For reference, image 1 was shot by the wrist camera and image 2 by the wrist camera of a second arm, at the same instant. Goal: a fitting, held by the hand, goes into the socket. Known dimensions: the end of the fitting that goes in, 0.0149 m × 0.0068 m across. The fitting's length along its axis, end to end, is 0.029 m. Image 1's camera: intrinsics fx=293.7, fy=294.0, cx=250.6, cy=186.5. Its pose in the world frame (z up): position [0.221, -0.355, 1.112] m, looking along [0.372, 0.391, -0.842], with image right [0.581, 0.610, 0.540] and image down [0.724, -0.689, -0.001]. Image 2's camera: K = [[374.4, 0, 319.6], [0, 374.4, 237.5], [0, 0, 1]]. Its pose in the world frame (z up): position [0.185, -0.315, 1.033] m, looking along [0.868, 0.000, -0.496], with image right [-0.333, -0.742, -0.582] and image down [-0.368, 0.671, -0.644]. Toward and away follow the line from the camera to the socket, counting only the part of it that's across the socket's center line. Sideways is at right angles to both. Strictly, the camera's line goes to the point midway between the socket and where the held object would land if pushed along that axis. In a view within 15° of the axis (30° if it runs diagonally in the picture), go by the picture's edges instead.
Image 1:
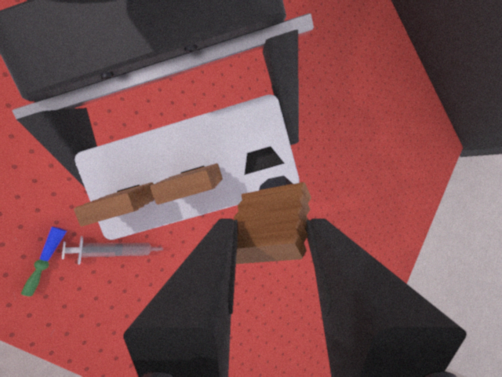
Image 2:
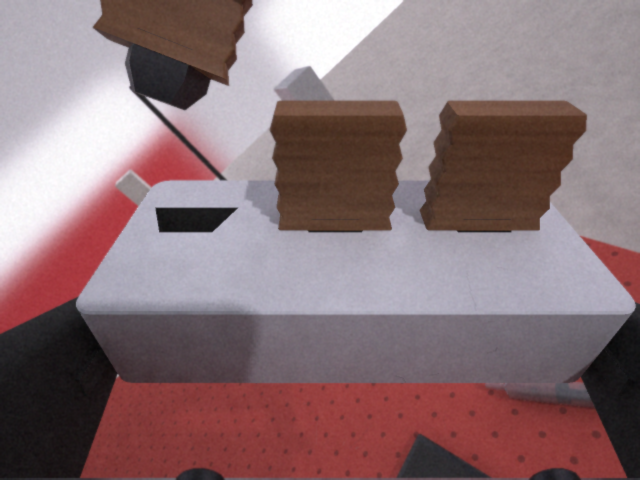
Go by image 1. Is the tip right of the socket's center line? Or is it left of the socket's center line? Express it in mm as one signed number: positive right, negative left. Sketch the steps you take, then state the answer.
Tip at [278, 181], socket at [261, 159]
Gap along the axis ≈ 21.2 mm
Pushed straight in, it lands at [275, 173]
Its miss has a component of 13.6 px right
Scale that way ≈ 2.45 px/mm
Offset = 13.6 / 2.45 = 5.6 mm
Answer: 5.6
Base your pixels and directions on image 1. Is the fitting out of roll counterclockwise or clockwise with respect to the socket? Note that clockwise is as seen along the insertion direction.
counterclockwise
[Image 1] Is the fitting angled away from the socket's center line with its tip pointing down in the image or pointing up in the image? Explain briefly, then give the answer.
Tip at [278, 181]
20 mm back along its center line: [268, 227]
If it were straight, that would be at [282, 192]
The difference has a component of 37.6 px down in the image
At about 3.47 px/mm, that's 37.6 / 3.47 = 10.8 mm
Its back end leans asin(10.8 / 20) = 33° that way, so its tip points up in the image
Answer: up
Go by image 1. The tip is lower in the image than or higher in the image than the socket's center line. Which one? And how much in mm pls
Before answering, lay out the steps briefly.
Tip at [278, 181], socket at [261, 159]
Gap along the axis ≈ 21.2 mm
Pushed straight in, it lands at [275, 173]
Its miss has a component of 14.3 px down in the image
Scale that way ≈ 2.45 px/mm
Offset = 14.3 / 2.45 = 5.8 mm
Answer: 5.8 mm lower
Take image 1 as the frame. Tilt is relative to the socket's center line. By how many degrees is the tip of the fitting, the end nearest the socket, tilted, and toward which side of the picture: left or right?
10° to the right
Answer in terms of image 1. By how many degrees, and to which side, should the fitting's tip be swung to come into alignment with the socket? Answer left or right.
10 degrees, left
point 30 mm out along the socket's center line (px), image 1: [262, 167]
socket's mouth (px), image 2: [191, 219]
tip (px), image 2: [155, 99]
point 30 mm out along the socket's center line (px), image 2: [147, 56]
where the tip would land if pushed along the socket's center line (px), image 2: [183, 199]
